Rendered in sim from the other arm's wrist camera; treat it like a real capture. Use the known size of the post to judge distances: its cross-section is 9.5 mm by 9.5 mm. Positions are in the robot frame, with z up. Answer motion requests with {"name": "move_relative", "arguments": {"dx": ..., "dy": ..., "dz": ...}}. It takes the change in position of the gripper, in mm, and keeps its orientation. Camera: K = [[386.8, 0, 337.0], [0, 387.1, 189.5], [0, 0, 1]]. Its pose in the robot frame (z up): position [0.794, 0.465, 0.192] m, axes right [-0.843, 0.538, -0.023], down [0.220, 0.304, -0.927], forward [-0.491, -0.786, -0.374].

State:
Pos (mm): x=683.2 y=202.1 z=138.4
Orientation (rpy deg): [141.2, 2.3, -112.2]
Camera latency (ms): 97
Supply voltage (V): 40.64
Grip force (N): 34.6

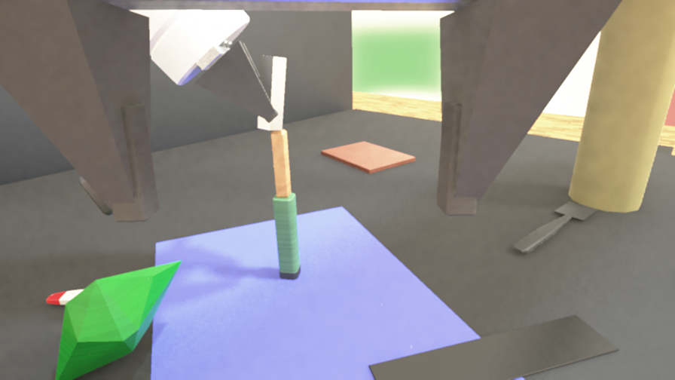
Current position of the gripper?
x=683.2 y=202.1 z=138.4
